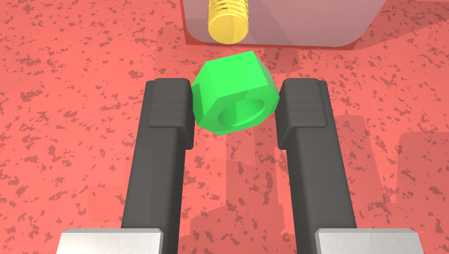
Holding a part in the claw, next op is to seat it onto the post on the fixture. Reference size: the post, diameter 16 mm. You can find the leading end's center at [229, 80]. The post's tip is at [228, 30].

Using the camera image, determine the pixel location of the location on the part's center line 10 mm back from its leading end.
[238, 104]
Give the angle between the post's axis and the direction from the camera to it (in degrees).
44
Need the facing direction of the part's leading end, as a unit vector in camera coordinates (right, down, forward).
[-0.30, -0.85, 0.44]
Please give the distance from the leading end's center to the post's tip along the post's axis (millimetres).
22.3
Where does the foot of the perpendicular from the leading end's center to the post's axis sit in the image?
[228, 78]
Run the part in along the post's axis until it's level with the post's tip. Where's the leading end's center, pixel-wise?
[229, 33]
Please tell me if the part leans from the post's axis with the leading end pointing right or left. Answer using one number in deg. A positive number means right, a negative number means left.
-17
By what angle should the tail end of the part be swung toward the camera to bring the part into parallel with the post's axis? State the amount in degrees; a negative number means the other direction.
-1
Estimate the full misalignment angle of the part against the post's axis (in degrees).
17
